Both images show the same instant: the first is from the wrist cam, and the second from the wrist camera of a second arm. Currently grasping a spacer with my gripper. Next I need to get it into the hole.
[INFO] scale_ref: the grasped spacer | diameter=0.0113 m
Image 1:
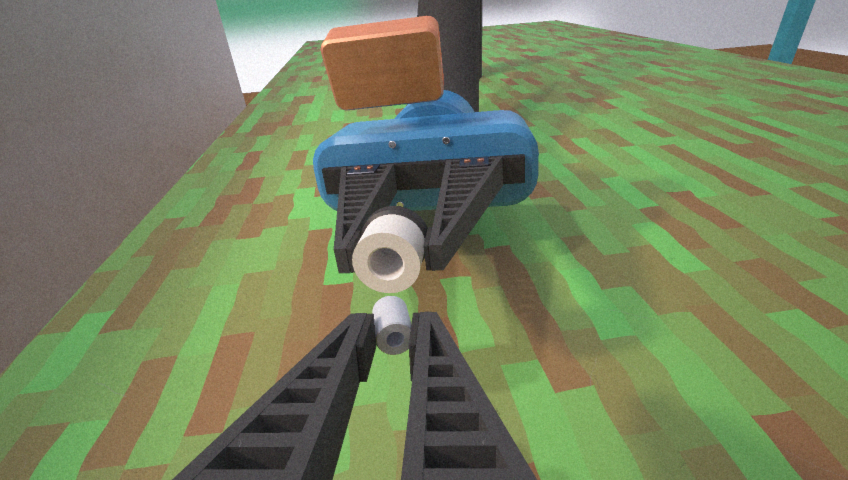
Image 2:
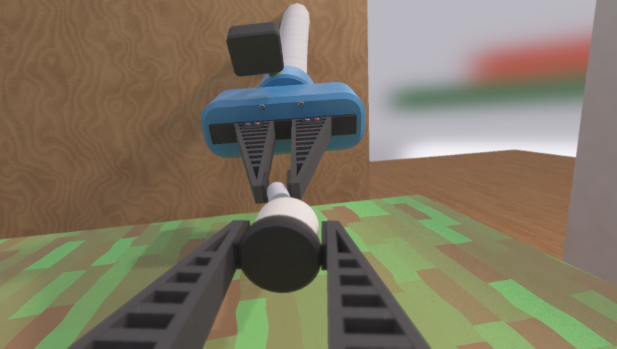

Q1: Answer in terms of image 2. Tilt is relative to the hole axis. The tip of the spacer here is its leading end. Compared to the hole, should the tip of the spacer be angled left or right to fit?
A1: Left.

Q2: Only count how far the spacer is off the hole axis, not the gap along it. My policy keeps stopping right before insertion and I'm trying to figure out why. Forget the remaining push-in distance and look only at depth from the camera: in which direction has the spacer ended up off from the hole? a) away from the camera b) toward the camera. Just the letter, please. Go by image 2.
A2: a

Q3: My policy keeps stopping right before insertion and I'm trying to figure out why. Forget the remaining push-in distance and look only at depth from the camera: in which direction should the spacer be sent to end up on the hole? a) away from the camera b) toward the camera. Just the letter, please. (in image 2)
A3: b

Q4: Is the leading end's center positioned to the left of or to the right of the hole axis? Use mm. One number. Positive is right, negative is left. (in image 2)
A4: -5.9

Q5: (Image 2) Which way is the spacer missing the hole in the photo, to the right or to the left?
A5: It's missing it to the left.
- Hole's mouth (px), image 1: (386, 264)
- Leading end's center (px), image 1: (389, 311)
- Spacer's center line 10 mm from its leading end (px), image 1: (393, 328)
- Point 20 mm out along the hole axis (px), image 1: (374, 292)
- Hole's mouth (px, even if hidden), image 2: (287, 226)
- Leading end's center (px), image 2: (280, 203)
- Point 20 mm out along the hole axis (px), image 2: (292, 206)
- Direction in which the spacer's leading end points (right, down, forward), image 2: [0.24, 0.35, -0.90]
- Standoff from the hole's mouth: 28.8 mm
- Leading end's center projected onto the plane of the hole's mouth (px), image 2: (271, 229)
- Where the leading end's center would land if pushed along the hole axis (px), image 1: (403, 267)
